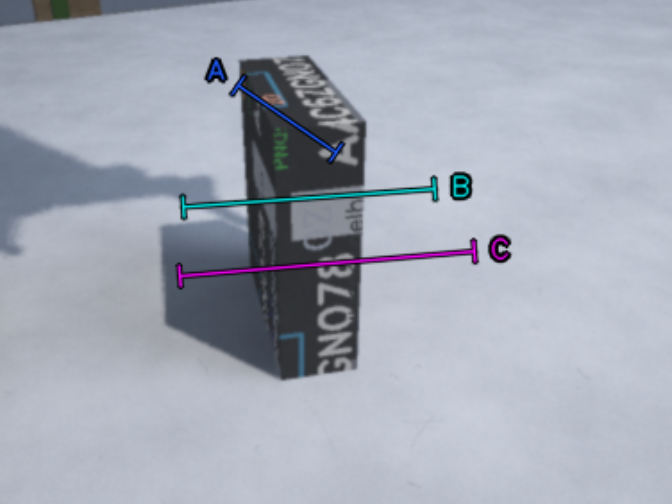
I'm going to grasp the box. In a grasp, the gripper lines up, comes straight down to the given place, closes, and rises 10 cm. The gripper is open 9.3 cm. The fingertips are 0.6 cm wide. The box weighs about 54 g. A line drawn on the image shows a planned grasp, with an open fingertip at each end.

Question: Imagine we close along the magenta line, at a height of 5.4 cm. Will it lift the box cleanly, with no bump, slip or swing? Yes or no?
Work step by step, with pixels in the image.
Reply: Open fingertips: (179, 276) and (474, 251)
Way in: clear.
Between the pads: nothing. They close 0.6 cm to the side of it.
Answer: No
